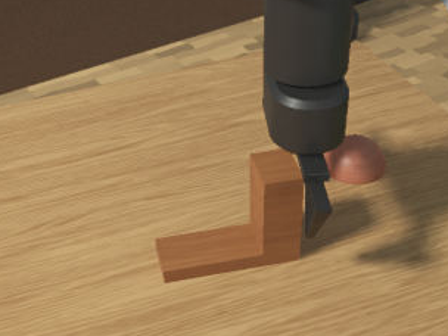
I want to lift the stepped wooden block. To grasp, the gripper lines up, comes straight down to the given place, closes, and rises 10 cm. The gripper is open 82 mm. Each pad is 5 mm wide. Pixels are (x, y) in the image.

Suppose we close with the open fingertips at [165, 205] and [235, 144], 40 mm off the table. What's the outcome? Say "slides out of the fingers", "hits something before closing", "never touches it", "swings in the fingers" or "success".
never touches it
